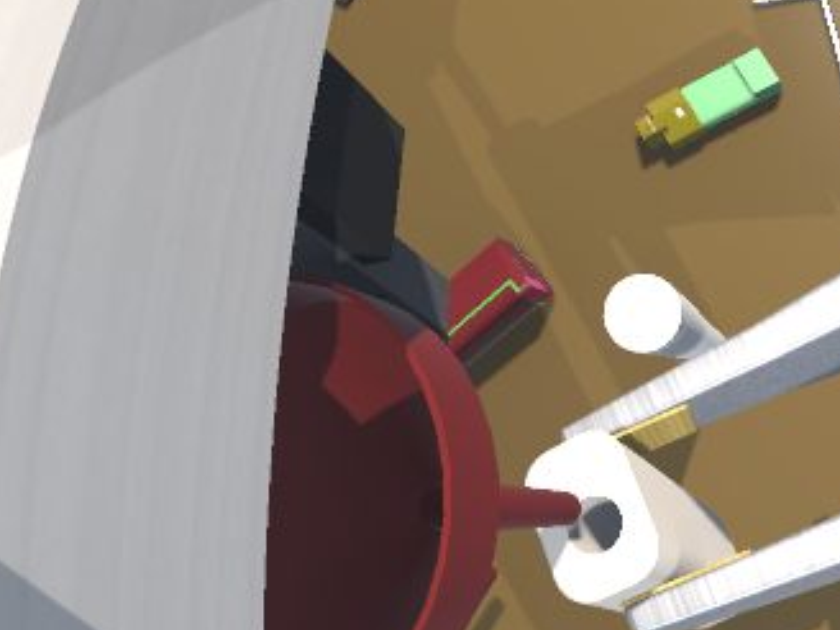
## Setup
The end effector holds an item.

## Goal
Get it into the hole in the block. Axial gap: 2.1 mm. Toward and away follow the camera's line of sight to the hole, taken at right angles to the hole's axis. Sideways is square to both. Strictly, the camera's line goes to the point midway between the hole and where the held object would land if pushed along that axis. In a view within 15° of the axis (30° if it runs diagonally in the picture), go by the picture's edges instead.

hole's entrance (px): (594, 524)
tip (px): (565, 508)
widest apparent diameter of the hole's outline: 60 px
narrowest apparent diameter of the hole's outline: 54 px
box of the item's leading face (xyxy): [549, 491, 581, 525]
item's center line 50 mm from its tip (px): (439, 505)
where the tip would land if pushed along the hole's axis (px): (569, 510)
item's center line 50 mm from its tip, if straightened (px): (425, 446)
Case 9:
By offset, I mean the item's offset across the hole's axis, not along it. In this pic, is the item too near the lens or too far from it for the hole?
Too far
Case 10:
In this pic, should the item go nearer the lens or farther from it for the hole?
Nearer
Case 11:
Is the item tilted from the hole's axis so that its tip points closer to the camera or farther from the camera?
farther
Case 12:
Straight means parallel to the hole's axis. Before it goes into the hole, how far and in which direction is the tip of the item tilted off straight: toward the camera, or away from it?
7.4° away from the camera
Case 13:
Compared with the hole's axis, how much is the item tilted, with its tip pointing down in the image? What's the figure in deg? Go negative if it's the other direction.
-8.4
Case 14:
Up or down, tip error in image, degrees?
Up 8.4°
